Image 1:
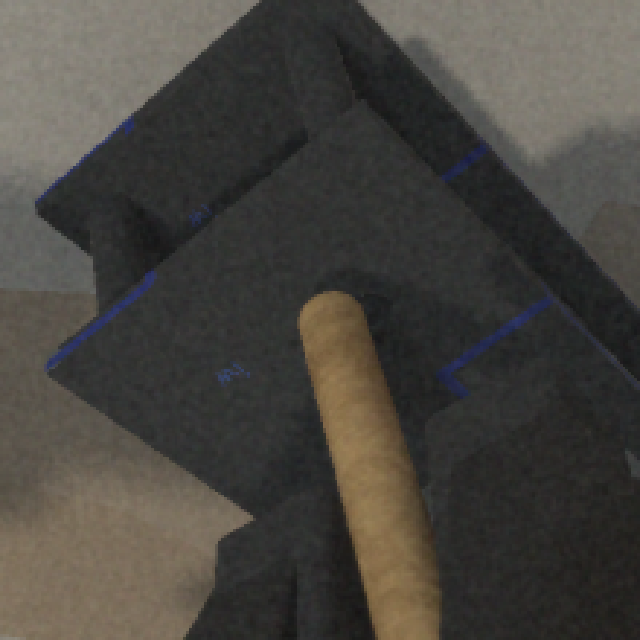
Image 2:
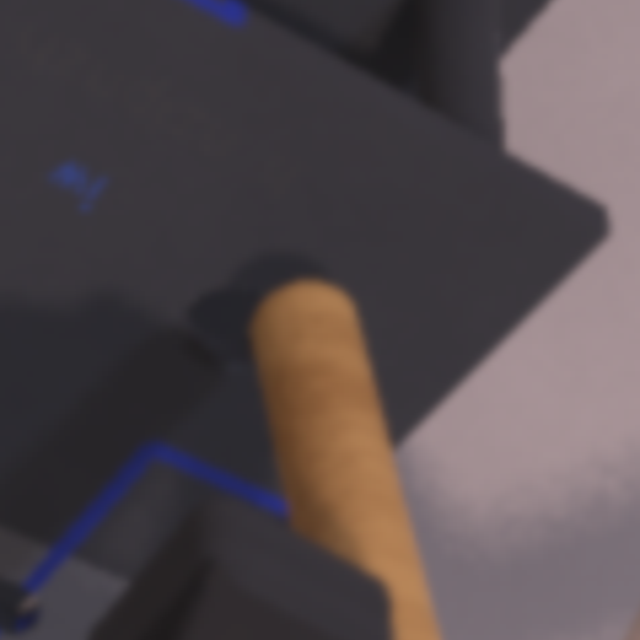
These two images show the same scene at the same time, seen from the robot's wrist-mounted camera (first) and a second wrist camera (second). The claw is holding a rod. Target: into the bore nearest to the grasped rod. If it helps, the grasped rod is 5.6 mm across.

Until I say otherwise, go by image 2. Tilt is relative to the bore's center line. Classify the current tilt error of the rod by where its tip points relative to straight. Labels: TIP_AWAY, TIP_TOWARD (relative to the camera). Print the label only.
TIP_AWAY

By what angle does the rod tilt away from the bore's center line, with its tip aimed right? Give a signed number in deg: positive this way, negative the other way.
-9.0

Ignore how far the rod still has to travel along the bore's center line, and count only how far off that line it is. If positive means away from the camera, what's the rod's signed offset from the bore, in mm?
-5.9 mm

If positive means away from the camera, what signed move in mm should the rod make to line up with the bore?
+5.9 mm
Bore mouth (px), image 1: (366,321)
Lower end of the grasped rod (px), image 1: (331,320)
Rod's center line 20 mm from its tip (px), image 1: (369,455)
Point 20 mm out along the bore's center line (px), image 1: (411,478)
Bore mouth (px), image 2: (232,330)
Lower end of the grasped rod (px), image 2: (303,325)
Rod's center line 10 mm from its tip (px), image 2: (332,448)
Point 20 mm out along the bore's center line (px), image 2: (220,596)
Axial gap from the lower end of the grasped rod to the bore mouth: 5.9 mm
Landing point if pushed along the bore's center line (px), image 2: (305,252)
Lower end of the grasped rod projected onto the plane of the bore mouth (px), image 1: (319,277)
